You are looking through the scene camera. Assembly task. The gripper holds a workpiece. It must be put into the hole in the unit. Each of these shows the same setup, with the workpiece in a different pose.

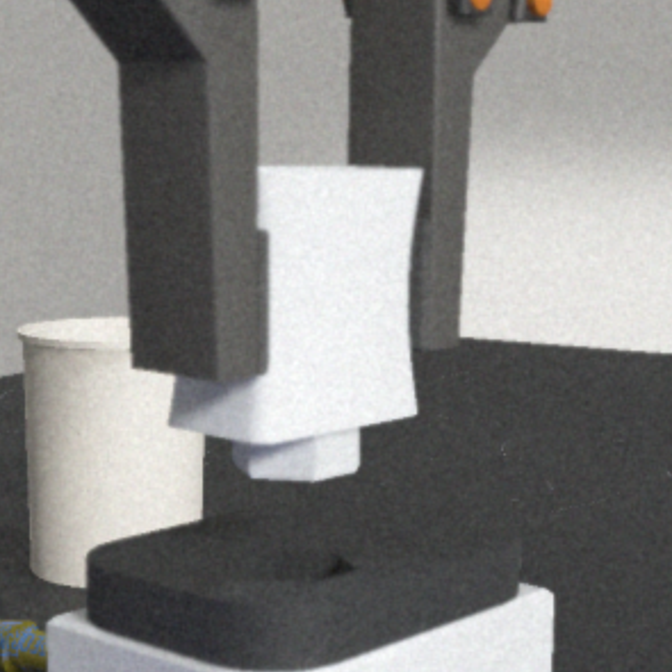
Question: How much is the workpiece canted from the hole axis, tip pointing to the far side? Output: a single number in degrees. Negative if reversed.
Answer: 0
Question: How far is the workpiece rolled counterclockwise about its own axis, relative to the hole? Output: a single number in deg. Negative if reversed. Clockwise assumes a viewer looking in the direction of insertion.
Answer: 0
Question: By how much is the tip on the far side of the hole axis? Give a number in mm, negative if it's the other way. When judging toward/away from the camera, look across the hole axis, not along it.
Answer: 0
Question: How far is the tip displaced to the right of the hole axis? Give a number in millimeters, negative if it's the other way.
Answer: 0
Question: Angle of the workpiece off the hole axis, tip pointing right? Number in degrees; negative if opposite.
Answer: 0
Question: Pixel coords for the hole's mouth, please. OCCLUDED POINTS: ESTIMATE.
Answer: (293, 565)
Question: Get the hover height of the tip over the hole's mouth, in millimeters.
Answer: 14 mm

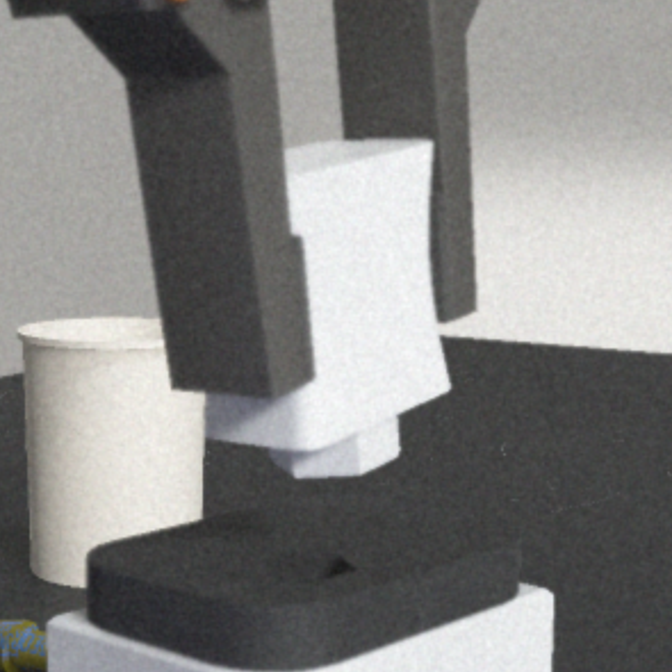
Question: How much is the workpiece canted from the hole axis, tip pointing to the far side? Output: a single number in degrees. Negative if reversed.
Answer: 5
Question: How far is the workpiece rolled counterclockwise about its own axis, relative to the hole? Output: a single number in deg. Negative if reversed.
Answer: 4
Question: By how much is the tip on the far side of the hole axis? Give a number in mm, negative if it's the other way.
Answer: -4
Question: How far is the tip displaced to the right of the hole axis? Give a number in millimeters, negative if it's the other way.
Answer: 5
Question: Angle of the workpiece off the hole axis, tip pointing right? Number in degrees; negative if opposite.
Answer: 6
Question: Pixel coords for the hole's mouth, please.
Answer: (293, 565)
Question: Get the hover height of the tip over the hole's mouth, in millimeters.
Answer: 16 mm

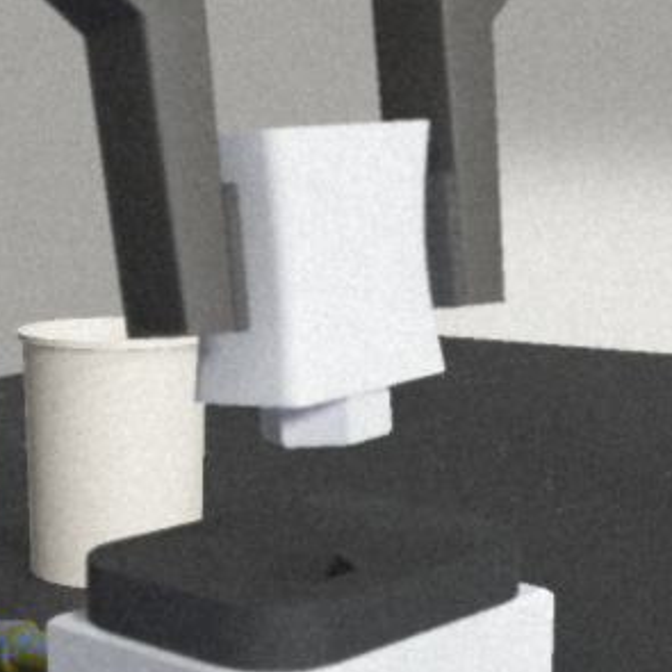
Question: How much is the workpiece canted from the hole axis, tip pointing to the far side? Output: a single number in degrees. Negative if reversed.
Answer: -1
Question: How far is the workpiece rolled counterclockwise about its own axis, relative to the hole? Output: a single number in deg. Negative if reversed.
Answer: 2
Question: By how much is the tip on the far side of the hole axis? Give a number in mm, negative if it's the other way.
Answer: -5
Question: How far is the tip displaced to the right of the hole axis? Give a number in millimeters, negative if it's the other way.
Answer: 4
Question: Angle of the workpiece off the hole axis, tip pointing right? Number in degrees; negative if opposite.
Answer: 5
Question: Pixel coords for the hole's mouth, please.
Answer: (293, 565)
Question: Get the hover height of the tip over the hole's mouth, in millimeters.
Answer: 19 mm

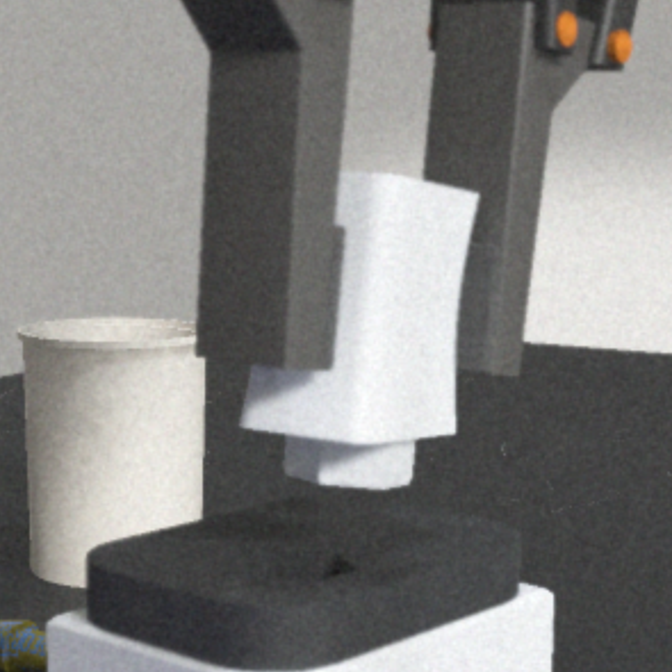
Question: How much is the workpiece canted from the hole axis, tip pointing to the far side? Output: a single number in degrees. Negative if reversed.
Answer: -5
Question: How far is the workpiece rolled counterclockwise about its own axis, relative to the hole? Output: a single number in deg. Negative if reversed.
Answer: 15
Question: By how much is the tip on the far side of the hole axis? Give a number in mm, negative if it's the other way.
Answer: -1
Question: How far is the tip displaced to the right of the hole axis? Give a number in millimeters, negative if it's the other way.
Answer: 7
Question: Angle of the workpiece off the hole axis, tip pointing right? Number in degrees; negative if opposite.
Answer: -5
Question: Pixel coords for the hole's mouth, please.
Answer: (293, 565)
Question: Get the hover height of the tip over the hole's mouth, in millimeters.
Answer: 12 mm

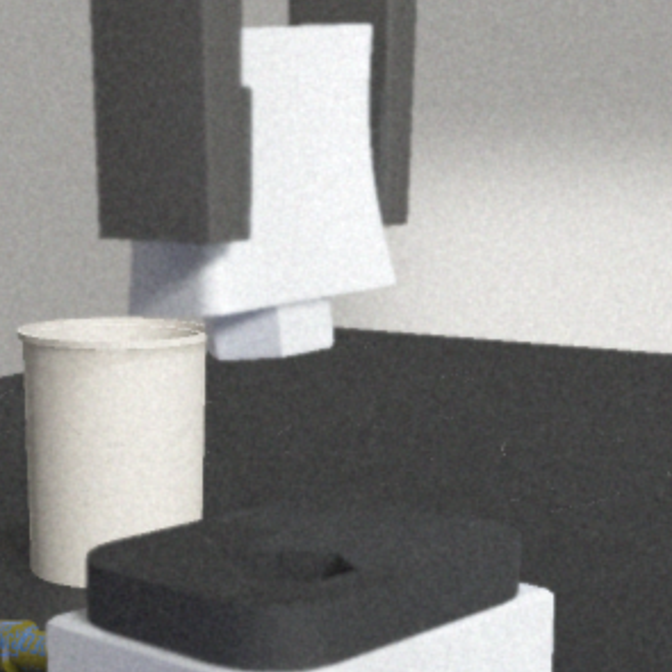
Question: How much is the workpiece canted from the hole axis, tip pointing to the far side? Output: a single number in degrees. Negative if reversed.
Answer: -1
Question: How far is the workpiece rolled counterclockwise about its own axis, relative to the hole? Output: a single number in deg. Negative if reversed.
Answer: -6
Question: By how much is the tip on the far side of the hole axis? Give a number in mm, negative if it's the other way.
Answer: -7
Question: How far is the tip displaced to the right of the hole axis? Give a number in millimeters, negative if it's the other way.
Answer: -3
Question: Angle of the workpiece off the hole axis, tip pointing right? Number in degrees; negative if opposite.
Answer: 6
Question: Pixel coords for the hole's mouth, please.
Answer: (293, 565)
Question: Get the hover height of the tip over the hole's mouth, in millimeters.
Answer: 31 mm

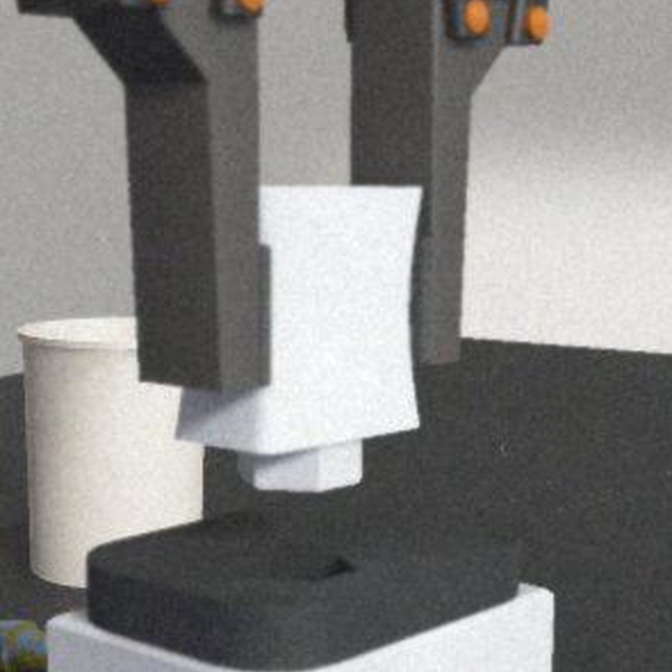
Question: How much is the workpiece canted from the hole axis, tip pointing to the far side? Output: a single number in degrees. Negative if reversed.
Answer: -1
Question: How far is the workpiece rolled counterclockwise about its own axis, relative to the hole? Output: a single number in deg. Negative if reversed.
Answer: -1
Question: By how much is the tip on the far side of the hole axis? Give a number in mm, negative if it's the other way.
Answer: 5
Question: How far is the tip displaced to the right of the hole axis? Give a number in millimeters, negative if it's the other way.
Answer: 1
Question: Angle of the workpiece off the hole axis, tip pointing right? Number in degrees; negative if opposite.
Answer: 0
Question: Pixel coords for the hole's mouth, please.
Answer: (293, 565)
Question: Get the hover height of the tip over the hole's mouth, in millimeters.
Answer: 11 mm

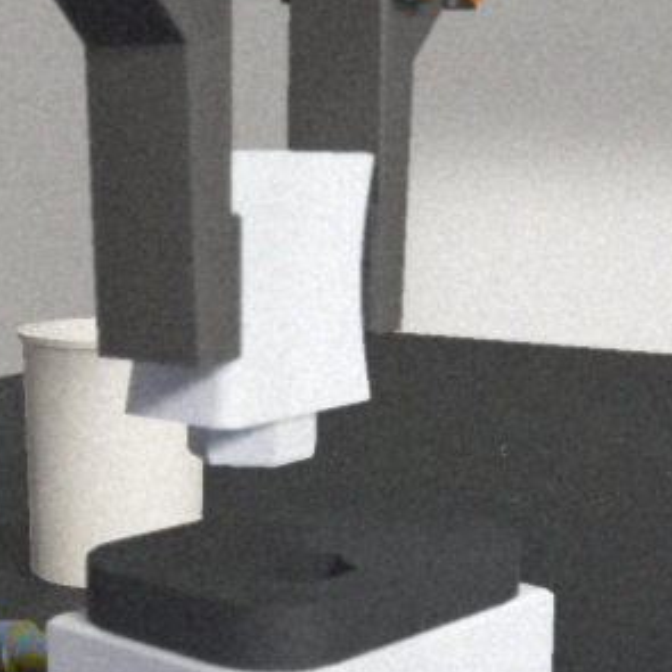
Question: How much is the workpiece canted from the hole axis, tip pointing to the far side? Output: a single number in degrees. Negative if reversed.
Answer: 0
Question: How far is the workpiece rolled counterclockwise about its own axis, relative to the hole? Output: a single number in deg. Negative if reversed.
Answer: 5
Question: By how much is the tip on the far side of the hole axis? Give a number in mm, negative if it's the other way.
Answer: 0
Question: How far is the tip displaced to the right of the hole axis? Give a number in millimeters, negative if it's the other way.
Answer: -6
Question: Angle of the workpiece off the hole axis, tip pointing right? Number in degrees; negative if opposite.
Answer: 0
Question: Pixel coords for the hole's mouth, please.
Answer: (293, 565)
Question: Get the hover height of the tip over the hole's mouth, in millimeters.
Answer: 16 mm

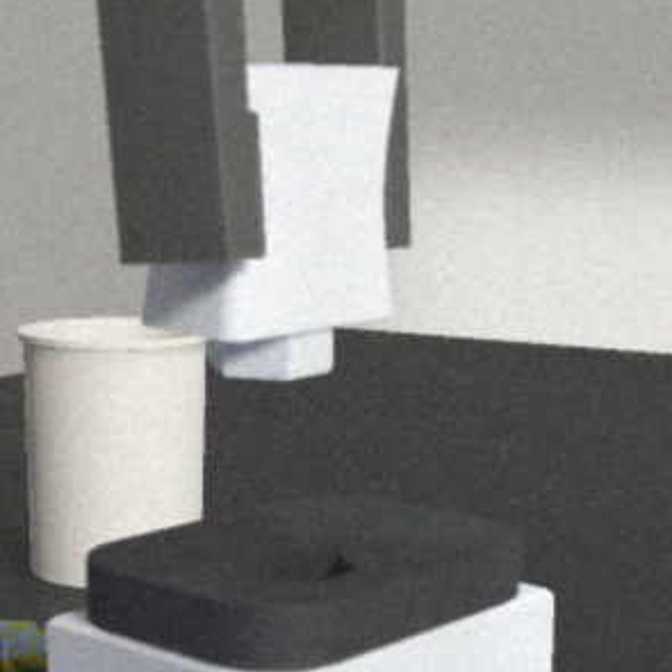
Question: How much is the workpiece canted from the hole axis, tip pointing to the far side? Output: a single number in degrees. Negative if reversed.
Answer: 3
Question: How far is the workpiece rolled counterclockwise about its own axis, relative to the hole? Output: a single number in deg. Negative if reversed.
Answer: -1
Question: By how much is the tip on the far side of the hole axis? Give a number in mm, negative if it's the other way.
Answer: 3
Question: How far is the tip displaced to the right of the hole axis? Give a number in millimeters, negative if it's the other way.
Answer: -4
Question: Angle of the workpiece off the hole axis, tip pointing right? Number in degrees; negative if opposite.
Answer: 0
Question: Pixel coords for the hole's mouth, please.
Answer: (293, 565)
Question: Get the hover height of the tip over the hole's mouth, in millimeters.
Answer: 27 mm
